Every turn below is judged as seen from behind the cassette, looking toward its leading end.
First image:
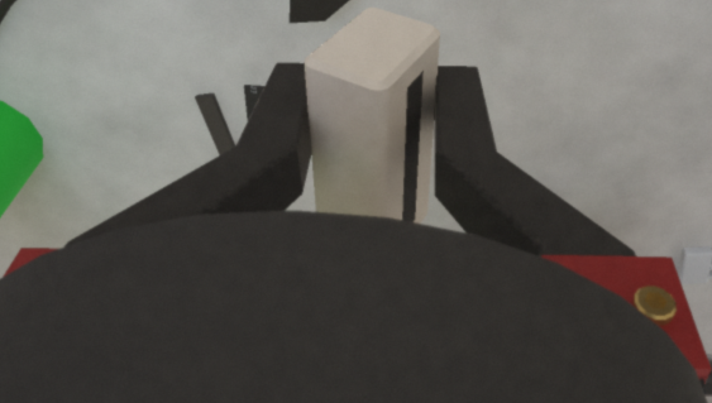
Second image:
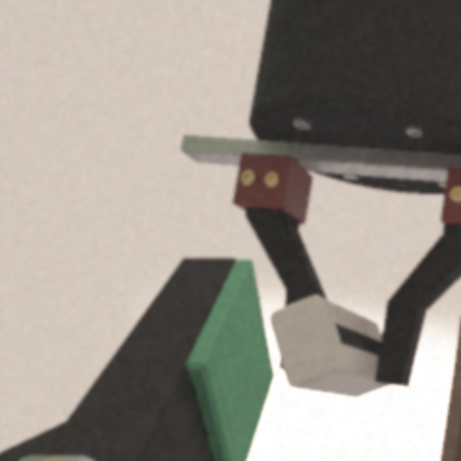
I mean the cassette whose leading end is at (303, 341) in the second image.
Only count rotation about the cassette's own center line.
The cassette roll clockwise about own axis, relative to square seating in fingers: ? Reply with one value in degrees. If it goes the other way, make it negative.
26
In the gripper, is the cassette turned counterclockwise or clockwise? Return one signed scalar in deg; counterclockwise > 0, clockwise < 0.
-26
